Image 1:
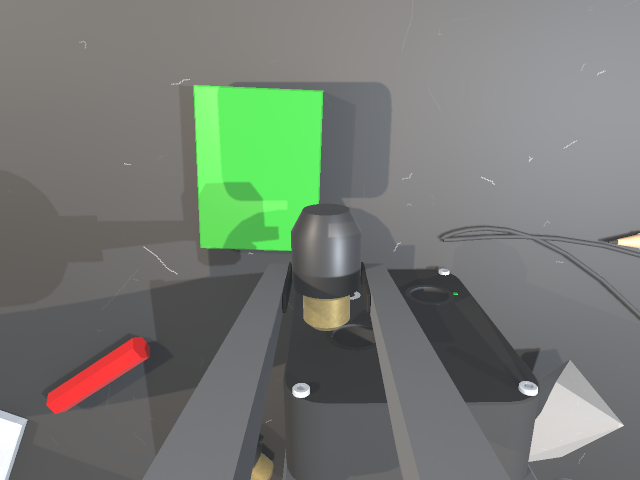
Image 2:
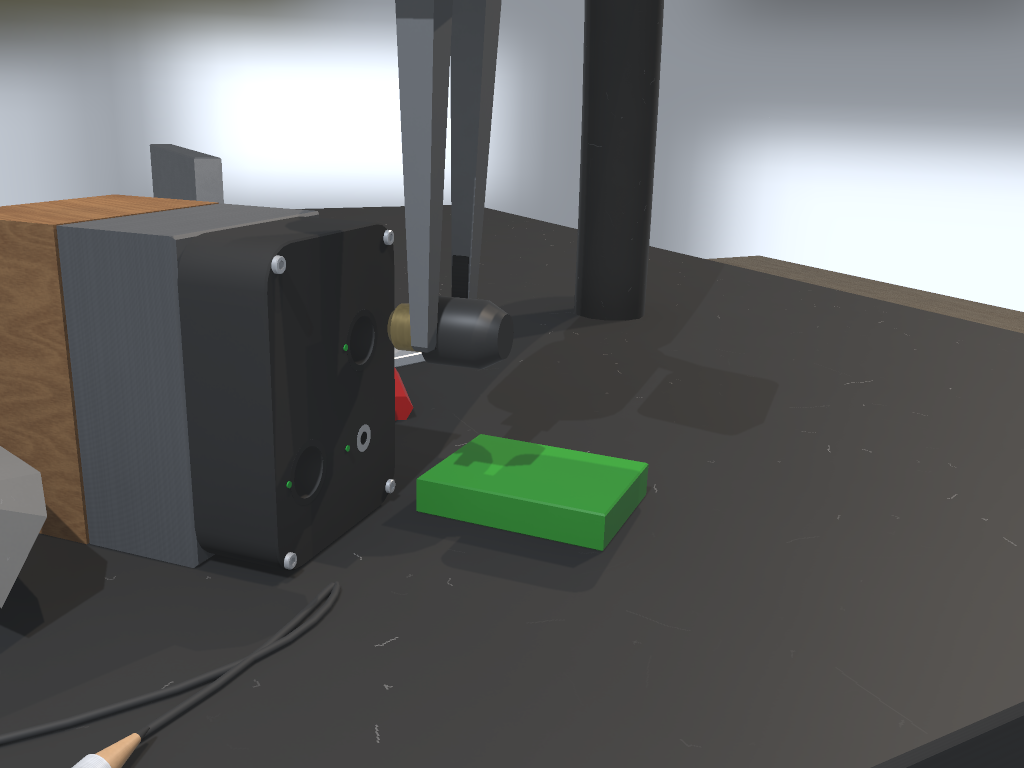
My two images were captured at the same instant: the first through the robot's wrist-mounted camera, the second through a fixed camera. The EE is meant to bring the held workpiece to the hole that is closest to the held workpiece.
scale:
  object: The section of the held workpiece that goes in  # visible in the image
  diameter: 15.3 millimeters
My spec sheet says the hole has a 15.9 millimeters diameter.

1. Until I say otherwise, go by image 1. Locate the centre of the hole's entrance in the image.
(355, 335)
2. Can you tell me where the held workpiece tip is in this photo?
(326, 322)
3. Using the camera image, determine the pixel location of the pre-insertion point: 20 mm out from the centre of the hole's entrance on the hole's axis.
(356, 281)
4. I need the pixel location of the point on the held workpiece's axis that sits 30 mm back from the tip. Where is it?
(326, 236)
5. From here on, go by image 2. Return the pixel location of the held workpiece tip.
(395, 326)
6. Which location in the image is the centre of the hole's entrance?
(362, 340)
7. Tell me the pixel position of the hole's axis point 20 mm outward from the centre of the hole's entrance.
(418, 347)
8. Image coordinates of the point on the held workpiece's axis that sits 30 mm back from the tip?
(480, 334)
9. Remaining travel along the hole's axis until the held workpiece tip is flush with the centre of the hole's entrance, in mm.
7 mm
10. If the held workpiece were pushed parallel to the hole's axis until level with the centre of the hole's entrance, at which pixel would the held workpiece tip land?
(377, 323)
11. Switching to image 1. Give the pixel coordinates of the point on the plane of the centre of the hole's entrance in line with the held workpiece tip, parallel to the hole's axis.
(326, 340)
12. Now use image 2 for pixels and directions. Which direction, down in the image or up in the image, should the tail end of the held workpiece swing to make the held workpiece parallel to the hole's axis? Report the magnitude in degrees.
Down, 1.2°
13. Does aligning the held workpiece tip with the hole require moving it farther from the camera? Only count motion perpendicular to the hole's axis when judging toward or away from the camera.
No
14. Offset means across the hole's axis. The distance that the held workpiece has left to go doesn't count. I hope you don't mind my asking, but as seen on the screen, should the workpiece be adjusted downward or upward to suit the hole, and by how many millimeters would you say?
Downward, 6 mm
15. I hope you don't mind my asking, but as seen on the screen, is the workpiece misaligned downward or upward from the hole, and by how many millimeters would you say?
Upward, 6 mm
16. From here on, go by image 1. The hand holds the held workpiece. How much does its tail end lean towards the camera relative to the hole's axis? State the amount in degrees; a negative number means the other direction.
1.2
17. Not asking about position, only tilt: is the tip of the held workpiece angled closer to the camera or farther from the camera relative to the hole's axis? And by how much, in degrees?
Farther, 1.2°
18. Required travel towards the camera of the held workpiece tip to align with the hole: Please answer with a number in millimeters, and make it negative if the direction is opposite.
-4
